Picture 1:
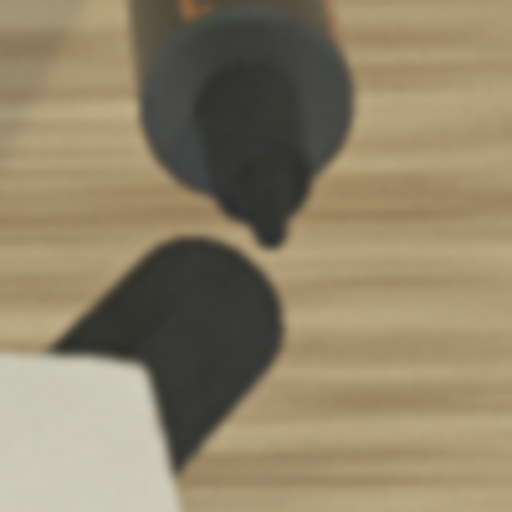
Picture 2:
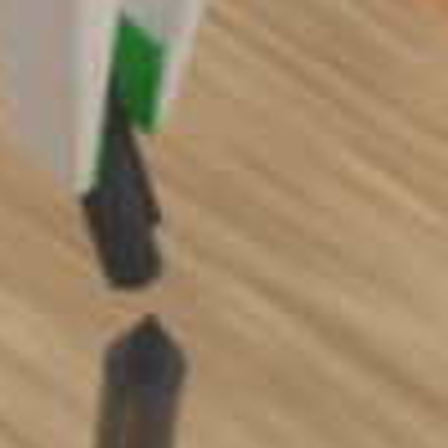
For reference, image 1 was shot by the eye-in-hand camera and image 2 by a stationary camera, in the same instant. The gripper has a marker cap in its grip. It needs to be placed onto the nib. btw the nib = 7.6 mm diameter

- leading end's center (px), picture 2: [134, 271]
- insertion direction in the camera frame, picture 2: [0.00, 0.53, 0.85]

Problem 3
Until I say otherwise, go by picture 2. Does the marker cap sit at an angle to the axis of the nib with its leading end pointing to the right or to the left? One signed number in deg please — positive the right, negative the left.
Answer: 19

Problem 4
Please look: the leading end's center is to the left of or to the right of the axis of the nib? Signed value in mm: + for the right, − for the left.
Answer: -3.9
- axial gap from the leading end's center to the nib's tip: 11.1 mm
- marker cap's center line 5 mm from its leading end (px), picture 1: [176, 344]

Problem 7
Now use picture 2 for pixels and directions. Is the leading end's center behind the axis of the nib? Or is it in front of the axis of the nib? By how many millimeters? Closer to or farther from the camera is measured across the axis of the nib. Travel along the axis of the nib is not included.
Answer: behind, 3.0 mm

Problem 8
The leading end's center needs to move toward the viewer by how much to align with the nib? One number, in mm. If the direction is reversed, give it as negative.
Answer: 3.0
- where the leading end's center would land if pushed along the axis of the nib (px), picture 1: [195, 229]
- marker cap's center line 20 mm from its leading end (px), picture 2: [106, 188]
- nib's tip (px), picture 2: [151, 318]
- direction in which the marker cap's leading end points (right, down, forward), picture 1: [0.43, -0.35, 0.83]
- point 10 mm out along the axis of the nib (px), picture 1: [284, 310]
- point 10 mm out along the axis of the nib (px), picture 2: [155, 292]
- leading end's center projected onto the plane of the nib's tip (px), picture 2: [131, 300]

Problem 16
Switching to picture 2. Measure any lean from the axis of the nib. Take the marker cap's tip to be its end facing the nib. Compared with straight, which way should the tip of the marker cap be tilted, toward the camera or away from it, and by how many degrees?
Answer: Away from the camera, 17°

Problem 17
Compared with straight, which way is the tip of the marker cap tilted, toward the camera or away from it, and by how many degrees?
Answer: Toward the camera, 17°
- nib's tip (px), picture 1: [271, 235]
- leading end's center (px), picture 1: [206, 312]

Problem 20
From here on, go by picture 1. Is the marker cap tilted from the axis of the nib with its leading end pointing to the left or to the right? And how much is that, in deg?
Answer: right, 24°

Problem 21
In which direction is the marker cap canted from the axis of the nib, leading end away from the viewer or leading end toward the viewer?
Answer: away
